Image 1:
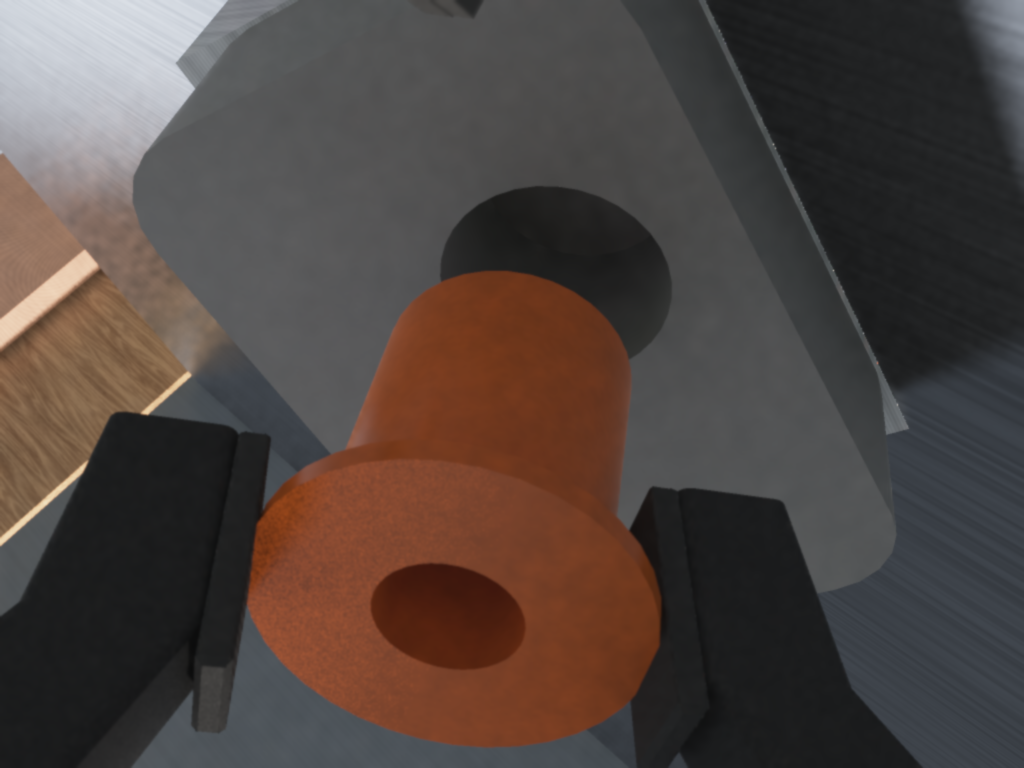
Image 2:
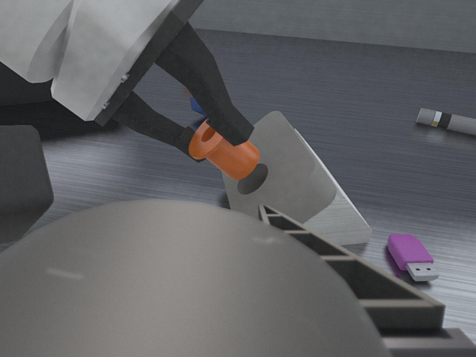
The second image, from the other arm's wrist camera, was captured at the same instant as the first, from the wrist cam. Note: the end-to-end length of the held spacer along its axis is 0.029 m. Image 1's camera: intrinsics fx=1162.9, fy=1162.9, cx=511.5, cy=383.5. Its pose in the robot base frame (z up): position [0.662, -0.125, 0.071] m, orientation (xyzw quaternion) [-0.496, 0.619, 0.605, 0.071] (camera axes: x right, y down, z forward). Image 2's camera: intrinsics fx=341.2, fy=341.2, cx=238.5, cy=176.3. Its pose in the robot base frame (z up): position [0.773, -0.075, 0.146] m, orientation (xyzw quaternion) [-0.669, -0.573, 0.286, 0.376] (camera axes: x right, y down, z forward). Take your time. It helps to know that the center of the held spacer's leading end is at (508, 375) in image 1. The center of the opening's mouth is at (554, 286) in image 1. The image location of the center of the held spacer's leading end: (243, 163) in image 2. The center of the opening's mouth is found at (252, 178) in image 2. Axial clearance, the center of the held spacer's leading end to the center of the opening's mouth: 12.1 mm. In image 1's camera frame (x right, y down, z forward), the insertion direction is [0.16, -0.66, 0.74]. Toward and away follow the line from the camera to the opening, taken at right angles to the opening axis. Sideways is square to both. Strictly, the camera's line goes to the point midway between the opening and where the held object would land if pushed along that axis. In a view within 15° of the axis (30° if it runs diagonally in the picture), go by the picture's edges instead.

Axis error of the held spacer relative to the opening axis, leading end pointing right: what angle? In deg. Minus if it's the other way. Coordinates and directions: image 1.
0
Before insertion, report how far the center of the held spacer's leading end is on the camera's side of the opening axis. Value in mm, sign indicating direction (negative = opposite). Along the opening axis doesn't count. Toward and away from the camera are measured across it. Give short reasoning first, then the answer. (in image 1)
Image 1: leading end at (508, 375), opening at (554, 286)
Image 2: leading end at (243, 163), opening at (252, 178)
Let g be the gap along the axis, d the offset away from image 1's camera, and s the offset to the right in image 1
s ≈ -2.3 mm
In image 1 it looks 8.9 mm out along the axis: 0.61 g + 0.79 d + 0.01 s = 8.9
In image 2 it looks -3.0 mm across the axis (down is positive): -0.82 d + 0.58 s = -3.0
Solving: g = 12.0 mm, d = 2.0 mm
So: -2.0
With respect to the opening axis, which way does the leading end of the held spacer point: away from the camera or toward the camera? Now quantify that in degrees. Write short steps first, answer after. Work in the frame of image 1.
Leading end at (508, 375)
20 mm back along its center line: (470, 528)
If it were straight, that would be at (466, 538)
The difference has a component of 10.8 px toward the camera
At about 8.13 px/mm, that's 10.8 / 8.13 = 1.3 mm
Its rear end leans asin(1.3 / 20) = 4° that way, so its leading end points away from the camera
So: 4° away
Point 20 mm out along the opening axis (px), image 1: (522, 424)
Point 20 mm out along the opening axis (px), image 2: (231, 158)
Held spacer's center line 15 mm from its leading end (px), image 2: (226, 148)
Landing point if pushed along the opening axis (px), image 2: (256, 175)
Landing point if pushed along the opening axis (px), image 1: (528, 296)
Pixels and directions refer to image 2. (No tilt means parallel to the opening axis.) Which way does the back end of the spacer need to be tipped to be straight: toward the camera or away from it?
The back end needs to be tipped away from the camera.
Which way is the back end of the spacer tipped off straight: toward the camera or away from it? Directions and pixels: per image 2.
The back end is tipped toward the camera.
